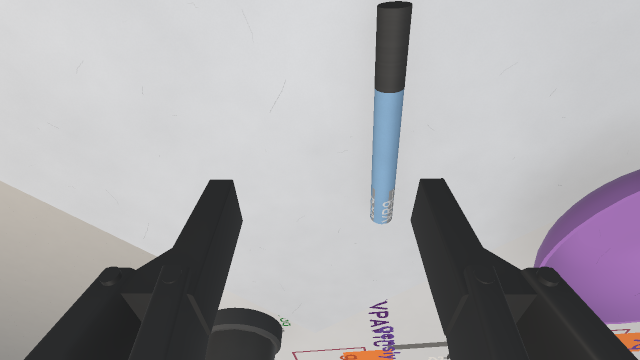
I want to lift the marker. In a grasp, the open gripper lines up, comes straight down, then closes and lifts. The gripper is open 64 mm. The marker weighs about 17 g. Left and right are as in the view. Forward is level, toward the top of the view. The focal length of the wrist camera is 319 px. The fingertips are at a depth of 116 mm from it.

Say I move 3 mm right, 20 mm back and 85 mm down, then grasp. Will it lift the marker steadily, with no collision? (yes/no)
no

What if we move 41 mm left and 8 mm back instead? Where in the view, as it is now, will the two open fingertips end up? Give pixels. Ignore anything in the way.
(134, 217) and (301, 216)

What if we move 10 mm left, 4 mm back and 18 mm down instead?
(225, 179) and (379, 179)

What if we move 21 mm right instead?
(296, 202) and (473, 201)

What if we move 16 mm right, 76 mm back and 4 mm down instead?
(294, 303) and (416, 304)
